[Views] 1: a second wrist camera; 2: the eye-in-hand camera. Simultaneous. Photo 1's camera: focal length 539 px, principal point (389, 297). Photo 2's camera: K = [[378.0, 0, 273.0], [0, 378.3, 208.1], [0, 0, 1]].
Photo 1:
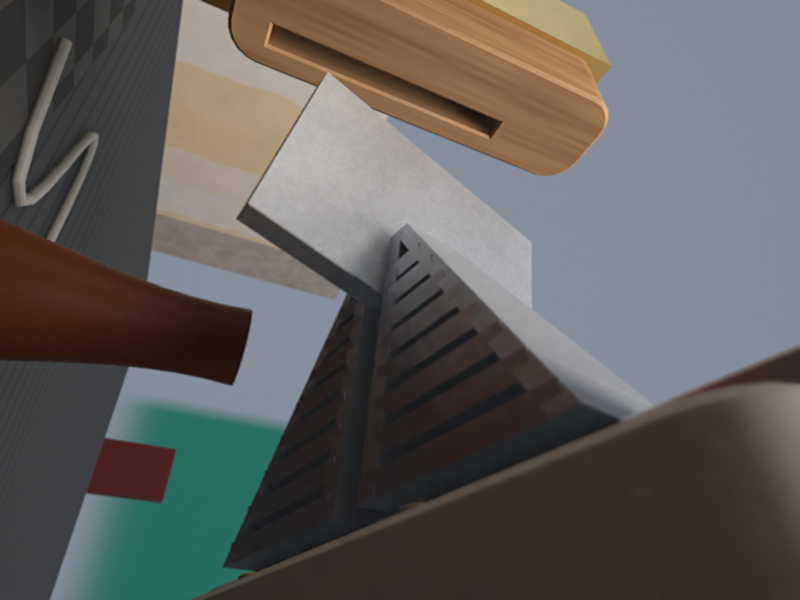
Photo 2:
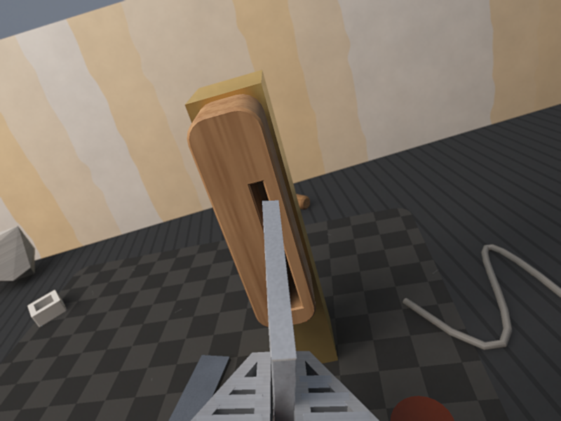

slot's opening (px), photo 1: (390, 86)
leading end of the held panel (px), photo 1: (432, 170)
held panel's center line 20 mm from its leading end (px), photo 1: (420, 223)
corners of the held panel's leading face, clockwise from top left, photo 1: (328, 71), (531, 241), (517, 251), (316, 86)
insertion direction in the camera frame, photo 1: [0.00, -0.78, 0.63]
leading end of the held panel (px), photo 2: (272, 275)
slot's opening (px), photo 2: (278, 252)
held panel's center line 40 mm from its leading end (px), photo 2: (282, 399)
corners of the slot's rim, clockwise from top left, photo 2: (249, 185), (262, 182), (302, 307), (291, 309)
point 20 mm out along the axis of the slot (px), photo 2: (279, 283)
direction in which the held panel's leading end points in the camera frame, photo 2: [-0.06, -0.63, 0.77]
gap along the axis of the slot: 28.4 mm
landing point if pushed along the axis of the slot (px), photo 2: (272, 230)
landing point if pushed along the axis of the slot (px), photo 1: (426, 102)

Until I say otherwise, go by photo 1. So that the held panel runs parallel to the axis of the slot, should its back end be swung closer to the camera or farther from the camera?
farther

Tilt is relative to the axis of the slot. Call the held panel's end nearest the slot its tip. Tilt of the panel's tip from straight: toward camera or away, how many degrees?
Away, 6°

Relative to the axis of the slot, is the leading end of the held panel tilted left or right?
right

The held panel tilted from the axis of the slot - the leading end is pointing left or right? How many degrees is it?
right, 10°

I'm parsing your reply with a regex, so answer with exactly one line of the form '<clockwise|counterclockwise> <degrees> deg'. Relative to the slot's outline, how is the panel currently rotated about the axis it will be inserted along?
clockwise 14 deg

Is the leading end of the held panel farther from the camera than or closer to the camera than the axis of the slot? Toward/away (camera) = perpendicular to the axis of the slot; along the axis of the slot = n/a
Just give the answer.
farther

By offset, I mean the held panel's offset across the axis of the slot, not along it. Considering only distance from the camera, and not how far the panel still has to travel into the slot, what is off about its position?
It is too far from the camera

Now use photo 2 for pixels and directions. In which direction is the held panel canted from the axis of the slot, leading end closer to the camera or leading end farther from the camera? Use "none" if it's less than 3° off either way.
closer
